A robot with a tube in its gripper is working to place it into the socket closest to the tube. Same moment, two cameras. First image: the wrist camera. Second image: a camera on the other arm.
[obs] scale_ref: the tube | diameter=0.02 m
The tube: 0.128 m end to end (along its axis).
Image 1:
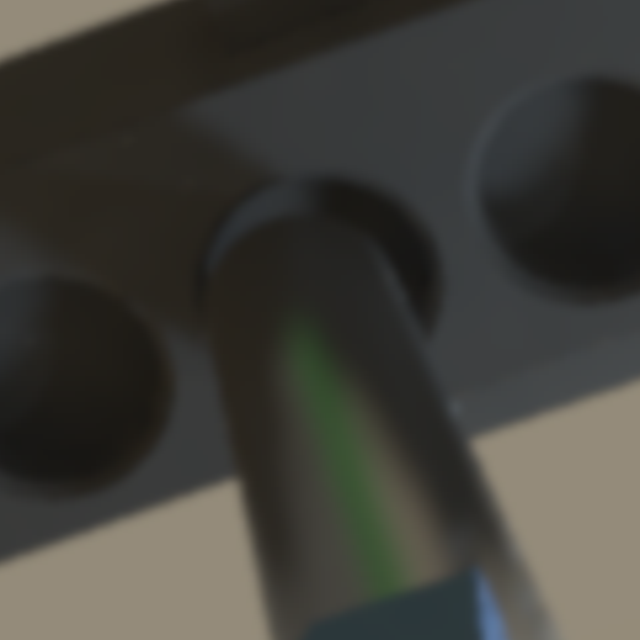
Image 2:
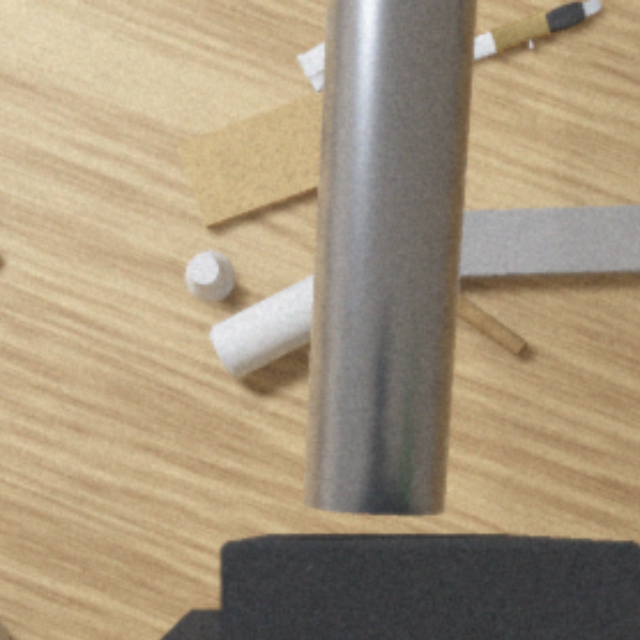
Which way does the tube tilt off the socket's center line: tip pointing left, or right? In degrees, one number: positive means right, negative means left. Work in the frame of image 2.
-3
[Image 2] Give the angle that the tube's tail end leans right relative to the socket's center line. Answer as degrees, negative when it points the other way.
+3
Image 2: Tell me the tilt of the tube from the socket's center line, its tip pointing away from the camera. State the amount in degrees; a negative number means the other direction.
+6
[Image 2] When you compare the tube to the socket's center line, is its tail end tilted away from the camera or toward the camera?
Toward
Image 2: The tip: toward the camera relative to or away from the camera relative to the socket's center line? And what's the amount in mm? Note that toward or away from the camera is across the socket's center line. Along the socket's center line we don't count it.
2 mm away
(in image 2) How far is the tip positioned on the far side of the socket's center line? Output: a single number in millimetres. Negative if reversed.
+2
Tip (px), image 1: (300, 307)
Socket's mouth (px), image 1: (319, 287)
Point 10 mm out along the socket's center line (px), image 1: (320, 320)
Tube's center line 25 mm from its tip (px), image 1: (323, 376)
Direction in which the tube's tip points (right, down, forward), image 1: [-0.14, -0.14, 0.98]
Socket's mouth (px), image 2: (374, 536)
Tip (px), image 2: (373, 508)
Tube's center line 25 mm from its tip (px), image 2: (383, 327)
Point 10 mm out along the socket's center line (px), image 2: (375, 464)
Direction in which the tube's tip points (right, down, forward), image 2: [-0.05, 0.99, 0.13]
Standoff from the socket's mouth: 4 mm
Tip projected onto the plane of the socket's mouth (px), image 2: (373, 536)
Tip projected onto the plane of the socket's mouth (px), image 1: (300, 294)
